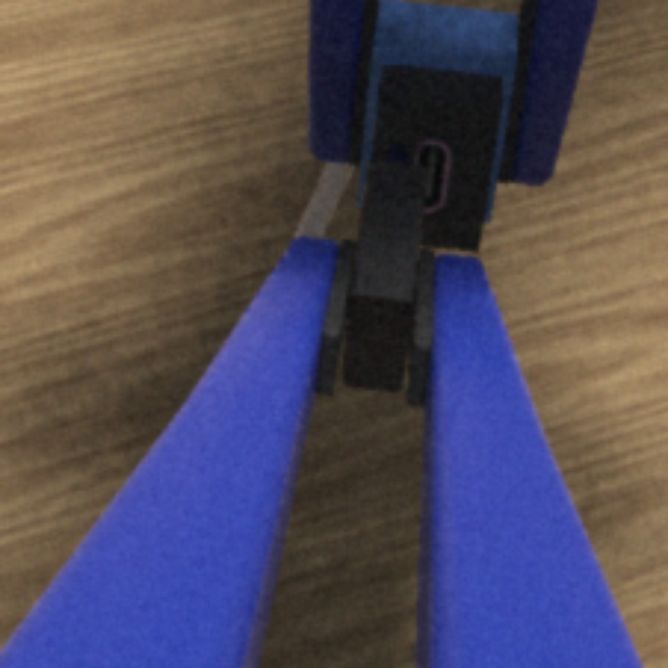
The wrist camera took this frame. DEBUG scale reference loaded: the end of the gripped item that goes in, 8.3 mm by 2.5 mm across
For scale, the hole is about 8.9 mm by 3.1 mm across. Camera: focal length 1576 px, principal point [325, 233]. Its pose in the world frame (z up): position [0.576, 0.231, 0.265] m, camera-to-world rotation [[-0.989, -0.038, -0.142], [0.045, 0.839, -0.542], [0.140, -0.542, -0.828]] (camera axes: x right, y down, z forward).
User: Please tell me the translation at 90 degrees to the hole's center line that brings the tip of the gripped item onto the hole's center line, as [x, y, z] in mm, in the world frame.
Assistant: [-4.1, 1.4, -1.3]
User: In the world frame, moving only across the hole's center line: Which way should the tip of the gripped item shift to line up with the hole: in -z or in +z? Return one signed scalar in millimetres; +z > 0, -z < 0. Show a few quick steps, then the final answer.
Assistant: Move right ≈ 4.1 mm, along [-0.98, 0.16, 0.13]
Move away from the camera ≈ 2.0 mm, along [-0.06, 0.39, -0.92]
z: 4.1 × 0.13 + 2.0 × -0.92 = -1.3 mm
So: -1.3
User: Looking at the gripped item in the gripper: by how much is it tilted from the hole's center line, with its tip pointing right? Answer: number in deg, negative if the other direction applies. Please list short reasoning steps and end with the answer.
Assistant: Tip at [396, 172]
30 mm back along its center line: [378, 325]
If it were straight, that would be at [377, 326]
The difference has a component of 1.1 px right
At about 9.89 px/mm, that's 1.1 / 9.89 = 0.1 mm
Its rear end leans asin(0.1 / 30) = 0° that way
So: 0
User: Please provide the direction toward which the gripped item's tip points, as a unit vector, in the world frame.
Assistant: [-0.19, -0.91, -0.38]
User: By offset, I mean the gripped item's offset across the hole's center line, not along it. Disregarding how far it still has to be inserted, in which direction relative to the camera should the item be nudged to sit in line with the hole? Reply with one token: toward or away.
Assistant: away
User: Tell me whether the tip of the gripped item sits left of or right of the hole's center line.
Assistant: left
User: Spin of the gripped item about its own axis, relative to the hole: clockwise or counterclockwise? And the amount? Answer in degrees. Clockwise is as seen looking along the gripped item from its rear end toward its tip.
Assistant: 0 degrees
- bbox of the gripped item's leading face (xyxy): [383, 142, 409, 202]
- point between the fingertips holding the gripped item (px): [385, 271]
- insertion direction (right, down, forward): [0.10, -0.55, 0.83]
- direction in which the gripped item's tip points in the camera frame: [0.10, -0.55, 0.83]
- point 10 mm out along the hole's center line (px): [426, 222]
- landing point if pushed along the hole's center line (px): [397, 158]
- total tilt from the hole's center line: 0 degrees
